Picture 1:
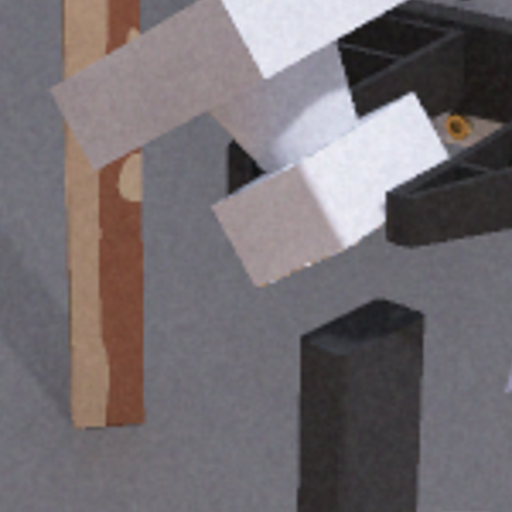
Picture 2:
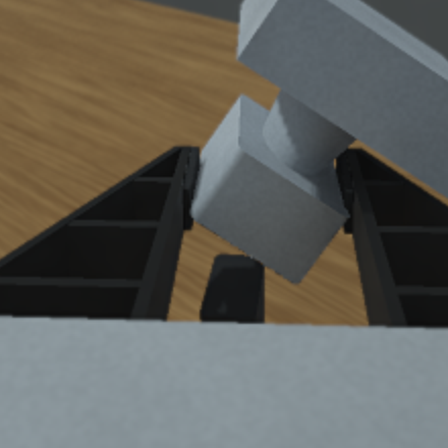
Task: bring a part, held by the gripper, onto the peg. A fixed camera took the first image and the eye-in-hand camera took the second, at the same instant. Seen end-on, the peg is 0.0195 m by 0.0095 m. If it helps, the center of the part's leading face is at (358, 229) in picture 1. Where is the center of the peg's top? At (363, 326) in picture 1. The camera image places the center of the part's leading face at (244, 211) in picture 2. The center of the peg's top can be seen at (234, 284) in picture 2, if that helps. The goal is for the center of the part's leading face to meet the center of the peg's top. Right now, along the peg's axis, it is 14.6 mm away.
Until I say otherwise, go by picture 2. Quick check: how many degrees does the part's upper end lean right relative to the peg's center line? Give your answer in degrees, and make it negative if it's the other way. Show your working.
Leading end at (244, 211)
30 mm back along its center line: (346, 70)
If it were straight, that would be at (244, 43)
The difference has a component of 103.6 px right
At about 6.15 px/mm, that's 103.6 / 6.15 = 16.8 mm
Its upper end leans asin(16.8 / 30) = 34° that way, so its leading end points left
So: 34
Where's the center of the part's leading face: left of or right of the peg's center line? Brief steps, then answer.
Leading end at (244, 211), peg at (234, 284)
Gap along the axis ≈ 14.6 mm
Pushed straight on, it lands at (245, 287)
Its miss has a component of 11.1 px right
Scale that way ≈ 5.67 px/mm
Offset = 11.1 / 5.67 = 2.0 mm
So: right
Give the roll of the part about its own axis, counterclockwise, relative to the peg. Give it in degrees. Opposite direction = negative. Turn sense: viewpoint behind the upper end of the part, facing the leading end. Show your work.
Across its leading end, its midline runs from (195, 180) to (293, 243)
Matched to the peg, that would run from (195, 178) to (293, 245)
So it's rolled about 5° counterclockwise
So: 5
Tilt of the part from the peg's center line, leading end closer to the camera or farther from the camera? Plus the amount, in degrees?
closer, 3°
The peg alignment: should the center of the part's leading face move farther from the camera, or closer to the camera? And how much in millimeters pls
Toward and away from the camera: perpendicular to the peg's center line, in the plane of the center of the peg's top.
farther, 1.0 mm
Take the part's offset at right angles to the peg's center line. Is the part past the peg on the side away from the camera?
No
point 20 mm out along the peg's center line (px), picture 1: (366, 201)
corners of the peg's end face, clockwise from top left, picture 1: (295, 338), (379, 296), (429, 314), (346, 357)
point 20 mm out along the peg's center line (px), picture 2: (233, 180)
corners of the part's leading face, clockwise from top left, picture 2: (201, 149), (289, 206), (299, 288), (188, 218)
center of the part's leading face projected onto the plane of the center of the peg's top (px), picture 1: (355, 320)
